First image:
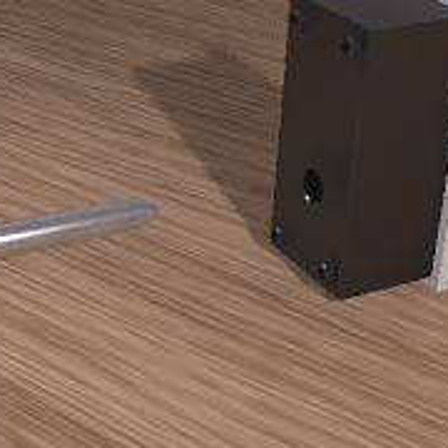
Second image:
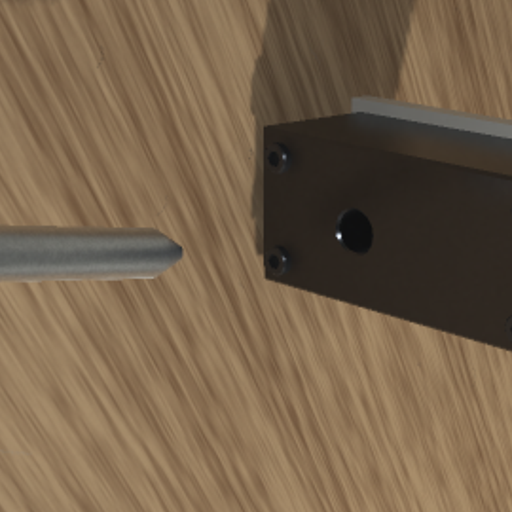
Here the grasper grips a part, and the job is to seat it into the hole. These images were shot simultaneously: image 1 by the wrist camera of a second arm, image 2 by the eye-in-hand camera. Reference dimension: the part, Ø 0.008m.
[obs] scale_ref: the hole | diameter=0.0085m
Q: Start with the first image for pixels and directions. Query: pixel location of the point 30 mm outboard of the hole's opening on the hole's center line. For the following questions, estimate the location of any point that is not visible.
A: (207, 208)
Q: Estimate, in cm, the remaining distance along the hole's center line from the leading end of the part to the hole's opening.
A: 4.1 cm
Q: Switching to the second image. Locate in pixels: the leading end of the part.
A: (178, 253)
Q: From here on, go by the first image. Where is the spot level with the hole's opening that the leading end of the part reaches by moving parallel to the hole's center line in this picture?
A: (301, 179)
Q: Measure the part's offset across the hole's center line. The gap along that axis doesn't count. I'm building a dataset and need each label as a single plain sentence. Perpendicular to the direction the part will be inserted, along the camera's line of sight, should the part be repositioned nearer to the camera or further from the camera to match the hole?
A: It should be repositioned nearer to the camera.
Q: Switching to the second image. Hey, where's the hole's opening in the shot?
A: (354, 231)
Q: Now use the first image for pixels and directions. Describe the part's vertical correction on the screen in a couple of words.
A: Move it down
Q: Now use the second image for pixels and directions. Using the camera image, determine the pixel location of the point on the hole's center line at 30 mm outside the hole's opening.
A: (233, 266)
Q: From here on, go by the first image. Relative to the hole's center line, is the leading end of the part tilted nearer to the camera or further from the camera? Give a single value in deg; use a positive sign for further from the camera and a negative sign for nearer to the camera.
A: -13
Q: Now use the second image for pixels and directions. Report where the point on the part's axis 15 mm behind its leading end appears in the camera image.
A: (90, 253)
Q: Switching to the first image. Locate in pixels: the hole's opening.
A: (311, 186)
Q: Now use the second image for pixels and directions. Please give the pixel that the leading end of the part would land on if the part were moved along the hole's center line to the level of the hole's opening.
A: (354, 208)
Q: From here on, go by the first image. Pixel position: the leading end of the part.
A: (157, 209)
